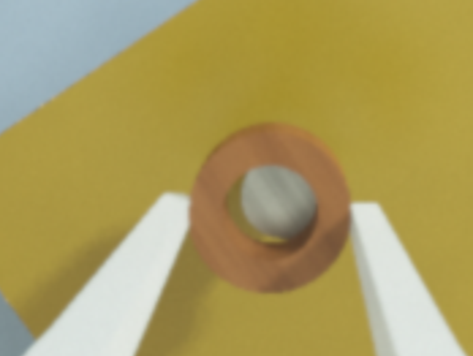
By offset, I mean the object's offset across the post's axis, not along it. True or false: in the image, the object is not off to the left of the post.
False
